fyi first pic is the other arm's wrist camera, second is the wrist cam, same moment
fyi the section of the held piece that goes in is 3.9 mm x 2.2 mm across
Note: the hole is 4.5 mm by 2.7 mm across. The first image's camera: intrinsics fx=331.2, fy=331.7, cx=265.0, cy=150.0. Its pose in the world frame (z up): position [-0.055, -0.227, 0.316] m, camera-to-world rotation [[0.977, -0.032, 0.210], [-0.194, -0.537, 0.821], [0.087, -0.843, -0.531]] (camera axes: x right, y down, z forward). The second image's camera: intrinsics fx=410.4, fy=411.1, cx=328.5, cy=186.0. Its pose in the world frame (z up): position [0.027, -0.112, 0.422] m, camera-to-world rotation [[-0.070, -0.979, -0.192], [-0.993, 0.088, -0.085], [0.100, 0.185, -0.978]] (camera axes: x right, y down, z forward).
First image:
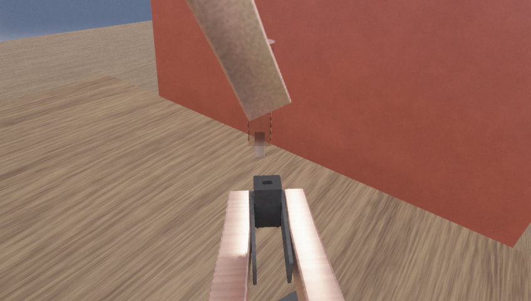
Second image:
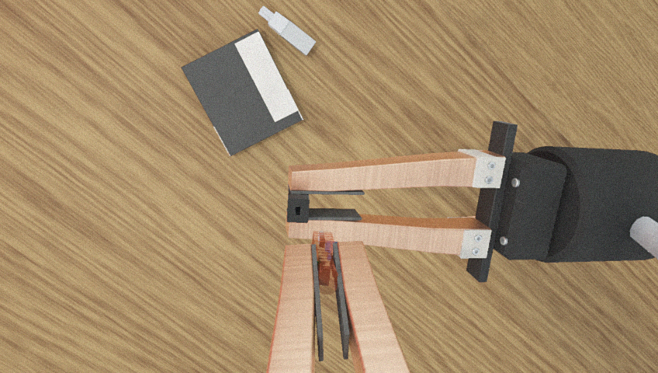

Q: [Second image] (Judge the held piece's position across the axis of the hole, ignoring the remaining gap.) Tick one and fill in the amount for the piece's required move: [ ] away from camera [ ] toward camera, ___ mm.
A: Toward camera, 5.0 mm

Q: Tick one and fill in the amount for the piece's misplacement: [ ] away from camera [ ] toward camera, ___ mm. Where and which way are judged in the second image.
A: Away from camera, 5.0 mm

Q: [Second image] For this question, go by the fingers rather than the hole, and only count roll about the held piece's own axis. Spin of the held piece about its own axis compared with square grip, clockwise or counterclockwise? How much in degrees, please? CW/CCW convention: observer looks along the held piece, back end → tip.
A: Hard to tell from this view: probably between 33° clockwise and 3° clockwise. I'd look again from closer, or from another side.

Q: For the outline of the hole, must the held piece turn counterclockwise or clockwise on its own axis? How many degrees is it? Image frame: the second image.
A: Unclear from this view: somewhere between 3° clockwise and 27° counterclockwise. A closer look or another angle would help.

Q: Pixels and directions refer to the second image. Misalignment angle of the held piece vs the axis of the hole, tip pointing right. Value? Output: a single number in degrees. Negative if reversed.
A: 0
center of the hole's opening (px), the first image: (267,182)
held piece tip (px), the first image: (259,155)
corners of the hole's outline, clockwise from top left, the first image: (262,180), (272,180), (272,183), (262,184)
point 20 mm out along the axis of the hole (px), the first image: (267,143)
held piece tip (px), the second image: (320,234)
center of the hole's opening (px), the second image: (298,211)
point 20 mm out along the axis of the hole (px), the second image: (298,225)
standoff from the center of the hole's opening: 20.9 mm
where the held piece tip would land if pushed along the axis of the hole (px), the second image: (318,218)
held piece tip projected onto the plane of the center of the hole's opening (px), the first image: (260,197)
